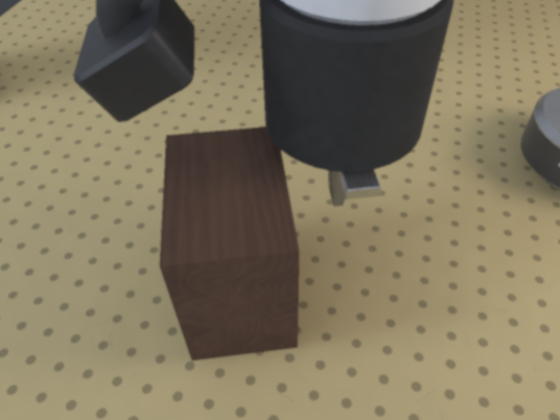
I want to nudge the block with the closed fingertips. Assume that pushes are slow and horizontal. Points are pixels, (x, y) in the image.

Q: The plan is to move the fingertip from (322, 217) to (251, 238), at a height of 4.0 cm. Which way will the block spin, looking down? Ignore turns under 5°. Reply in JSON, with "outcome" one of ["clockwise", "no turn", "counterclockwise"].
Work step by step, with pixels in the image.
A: In the image, it goes mostly left.
The center of mass is at (233, 244).
The push's line passes through the center of mass.
Pushing left, through the center of mass, slides it with almost no turn.
Answer: {"outcome": "no turn"}
